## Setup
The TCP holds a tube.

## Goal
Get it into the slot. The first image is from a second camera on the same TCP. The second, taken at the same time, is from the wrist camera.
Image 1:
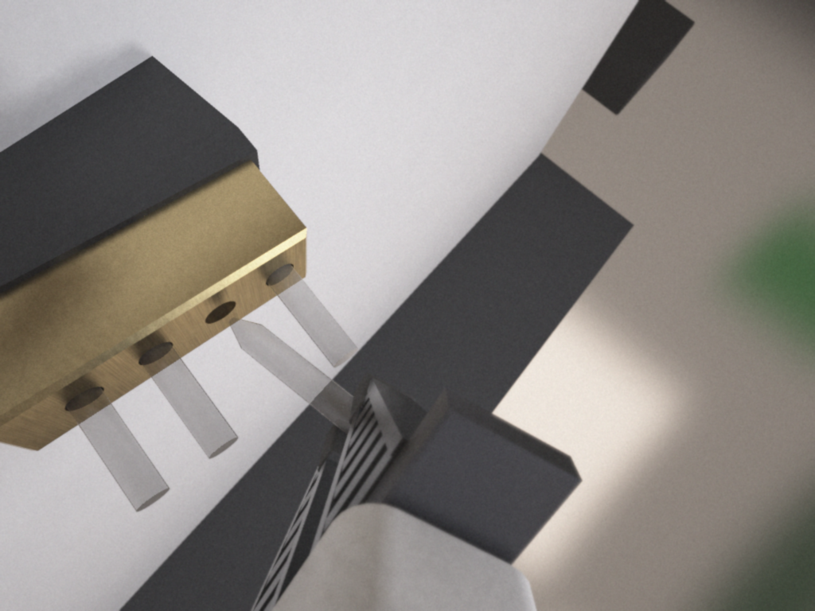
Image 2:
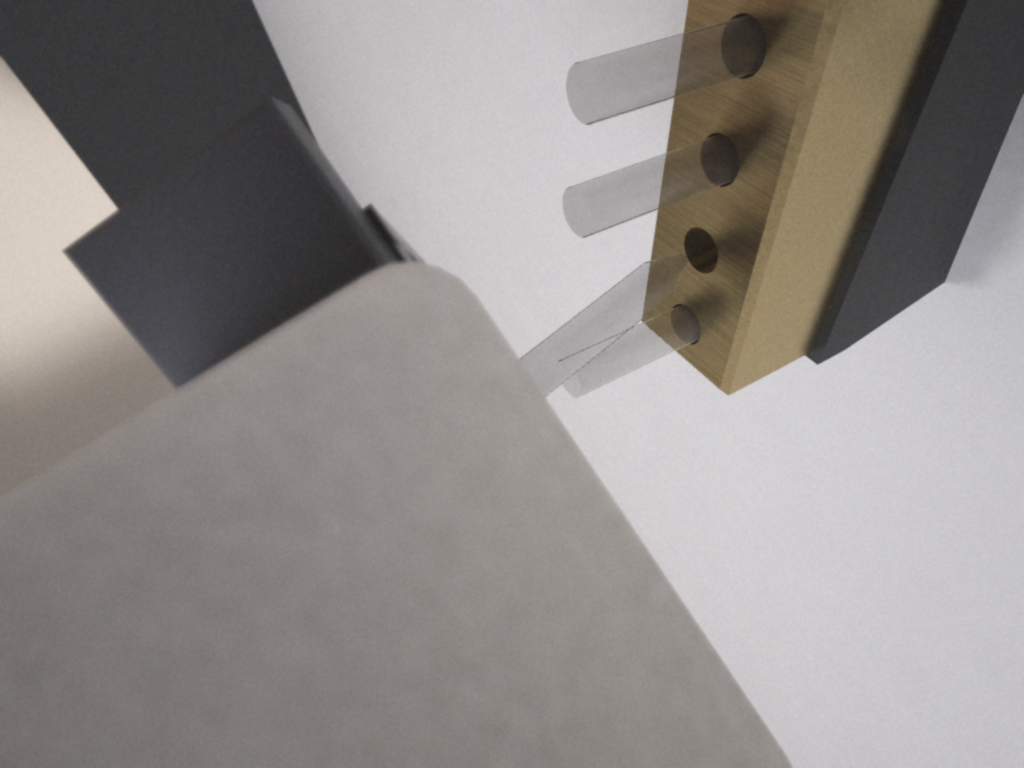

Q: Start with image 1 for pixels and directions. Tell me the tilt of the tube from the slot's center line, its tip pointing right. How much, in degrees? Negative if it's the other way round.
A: -13

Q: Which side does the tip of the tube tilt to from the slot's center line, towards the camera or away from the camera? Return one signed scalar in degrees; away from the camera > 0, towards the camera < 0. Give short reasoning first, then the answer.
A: If it were straight, the tube would be seen about 70° from end-on
It's seen about 65° from end-on
Its rear end leans 70 - 65 = 5° towards the camera, so its tip points away from the camera
Answer: +5

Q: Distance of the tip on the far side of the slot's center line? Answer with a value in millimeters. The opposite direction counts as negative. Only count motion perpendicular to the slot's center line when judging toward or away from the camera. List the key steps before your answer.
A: Image 1: tip at (231, 320), slot at (220, 312)
Image 2: tip at (683, 258), slot at (700, 250)
Let g be the gap along the axis, d the offset away from image 1's camera, and s the offset to the right in image 1
s ≈ 1.0 mm
In image 1 it looks 3.4 mm out along the axis: 0.93 g + 0.36 d = 3.4
In image 2 it looks 0.2 mm across the axis (down is positive): -0.65 d + 0.76 s = 0.2
Solving: g = 3.3 mm, d = 0.9 mm
Answer: +0.9

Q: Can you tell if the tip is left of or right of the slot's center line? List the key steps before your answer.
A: Tip at (231, 320), slot at (220, 312)
Gap along the axis ≈ 3.3 mm
Pushed straight in, it lands at (224, 311)
Its miss has a component of 3.8 px right
Scale that way ≈ 3.93 px/mm
Offset = 3.8 / 3.93 = 1.0 mm
Answer: Right

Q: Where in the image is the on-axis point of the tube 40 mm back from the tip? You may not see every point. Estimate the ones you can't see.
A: (348, 413)

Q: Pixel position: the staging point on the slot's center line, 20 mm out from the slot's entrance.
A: (265, 371)

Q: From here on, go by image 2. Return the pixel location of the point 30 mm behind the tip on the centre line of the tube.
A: (567, 350)

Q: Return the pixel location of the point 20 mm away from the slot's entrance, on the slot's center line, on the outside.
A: (616, 286)

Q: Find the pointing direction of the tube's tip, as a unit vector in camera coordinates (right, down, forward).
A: [0.76, -0.60, 0.26]

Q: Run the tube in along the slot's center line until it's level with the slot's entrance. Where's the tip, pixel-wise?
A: (696, 253)
